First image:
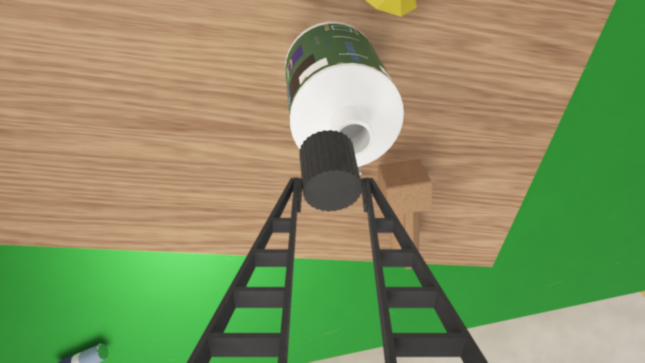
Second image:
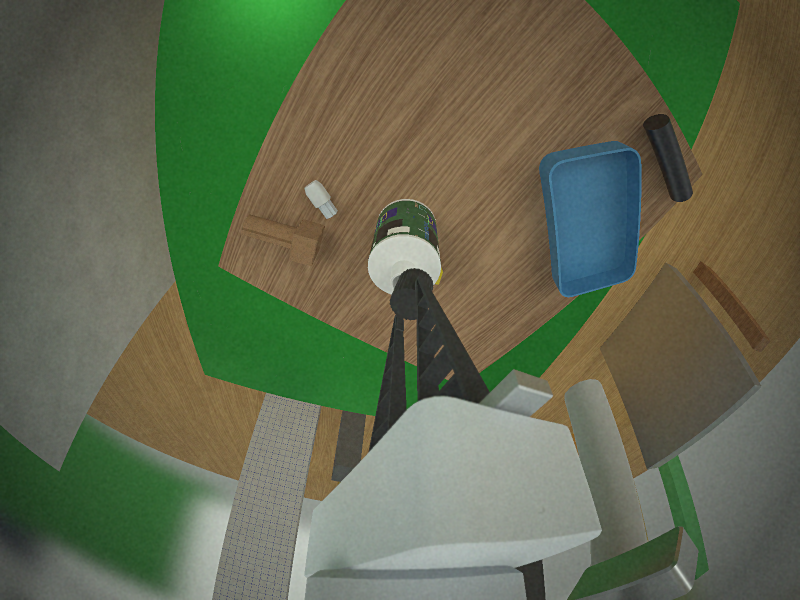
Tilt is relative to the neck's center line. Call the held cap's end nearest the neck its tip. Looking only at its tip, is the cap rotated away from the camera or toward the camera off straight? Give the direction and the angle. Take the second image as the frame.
Away from the camera, 5°
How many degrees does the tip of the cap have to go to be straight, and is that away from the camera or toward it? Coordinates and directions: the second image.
5°, toward the camera
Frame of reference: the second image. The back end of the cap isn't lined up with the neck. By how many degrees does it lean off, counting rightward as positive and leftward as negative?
-10°
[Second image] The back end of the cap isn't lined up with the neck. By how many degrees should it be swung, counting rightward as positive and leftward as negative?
+10°
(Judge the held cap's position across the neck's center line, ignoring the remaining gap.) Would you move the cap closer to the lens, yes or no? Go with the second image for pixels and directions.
No
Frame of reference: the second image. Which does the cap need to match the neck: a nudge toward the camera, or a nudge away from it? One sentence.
It needs a nudge away from the camera.
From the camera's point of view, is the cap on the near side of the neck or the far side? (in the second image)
The near side.
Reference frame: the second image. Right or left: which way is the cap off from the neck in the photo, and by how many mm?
Right, 8.9 mm
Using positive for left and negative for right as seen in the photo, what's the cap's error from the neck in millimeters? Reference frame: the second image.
-8.9 mm
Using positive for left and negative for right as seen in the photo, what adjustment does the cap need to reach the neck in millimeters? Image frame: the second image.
+8.9 mm
